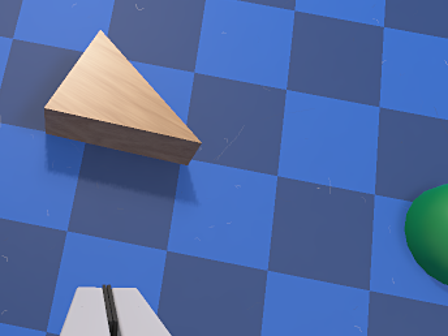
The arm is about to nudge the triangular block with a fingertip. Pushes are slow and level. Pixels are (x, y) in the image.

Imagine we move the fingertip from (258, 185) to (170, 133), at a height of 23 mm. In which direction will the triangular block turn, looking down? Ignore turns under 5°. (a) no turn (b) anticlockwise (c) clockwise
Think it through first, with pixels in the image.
In the image, it goes mostly left.
The center of mass is at (112, 106). Projected to the push's height, it's at (113, 101).
The push's line passes through the center of mass.
Pushing left, through the center of mass, slides it with almost no turn.
Answer: a
